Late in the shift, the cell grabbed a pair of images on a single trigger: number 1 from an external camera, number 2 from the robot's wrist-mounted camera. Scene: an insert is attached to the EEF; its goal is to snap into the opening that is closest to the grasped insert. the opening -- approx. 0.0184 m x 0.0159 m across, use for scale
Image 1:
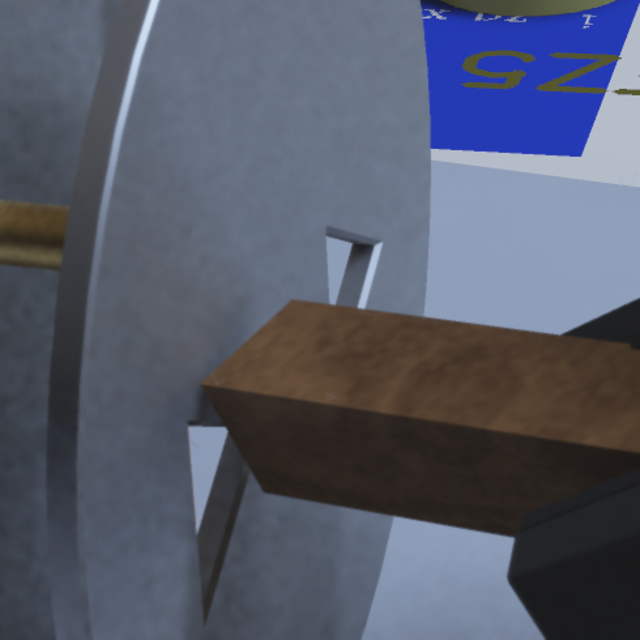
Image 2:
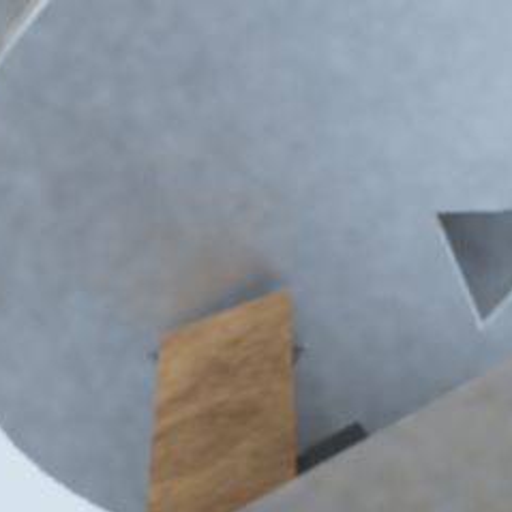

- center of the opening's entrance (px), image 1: [219, 490]
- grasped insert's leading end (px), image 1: [253, 391]
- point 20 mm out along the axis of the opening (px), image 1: [451, 523]
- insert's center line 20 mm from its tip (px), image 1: [473, 426]
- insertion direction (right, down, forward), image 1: [-0.91, -0.08, 0.41]
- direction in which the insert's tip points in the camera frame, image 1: [-0.84, -0.09, 0.54]
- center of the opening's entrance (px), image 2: [226, 386]
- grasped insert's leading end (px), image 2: [241, 340]
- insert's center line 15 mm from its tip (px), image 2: [239, 427]
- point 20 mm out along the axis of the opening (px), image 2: [249, 500]
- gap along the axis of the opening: 0.0016 m
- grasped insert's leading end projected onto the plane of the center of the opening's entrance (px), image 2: [239, 332]
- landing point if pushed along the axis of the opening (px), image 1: [235, 389]
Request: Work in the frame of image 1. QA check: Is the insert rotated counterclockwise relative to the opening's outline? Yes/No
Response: Yes
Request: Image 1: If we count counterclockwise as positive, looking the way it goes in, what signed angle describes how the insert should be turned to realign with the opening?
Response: -28°
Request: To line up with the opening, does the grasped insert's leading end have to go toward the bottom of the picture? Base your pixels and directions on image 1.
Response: yes
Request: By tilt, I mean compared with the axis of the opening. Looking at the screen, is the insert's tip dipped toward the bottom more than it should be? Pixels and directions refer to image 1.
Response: No
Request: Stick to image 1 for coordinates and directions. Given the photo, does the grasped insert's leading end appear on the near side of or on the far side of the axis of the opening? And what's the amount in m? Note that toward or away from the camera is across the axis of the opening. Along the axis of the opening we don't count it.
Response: far side, 0.0008 m
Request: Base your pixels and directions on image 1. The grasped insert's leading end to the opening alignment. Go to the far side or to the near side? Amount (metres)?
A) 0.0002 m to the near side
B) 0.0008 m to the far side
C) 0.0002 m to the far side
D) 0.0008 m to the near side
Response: D
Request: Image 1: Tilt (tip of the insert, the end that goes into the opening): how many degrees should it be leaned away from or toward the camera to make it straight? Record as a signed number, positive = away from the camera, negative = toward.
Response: -8°
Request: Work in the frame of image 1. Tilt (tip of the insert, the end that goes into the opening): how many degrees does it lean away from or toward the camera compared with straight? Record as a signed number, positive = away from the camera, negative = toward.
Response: 8°
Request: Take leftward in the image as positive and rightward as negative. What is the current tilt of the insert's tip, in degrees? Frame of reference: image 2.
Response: -9°
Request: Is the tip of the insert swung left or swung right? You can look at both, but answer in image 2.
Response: It's swung right.
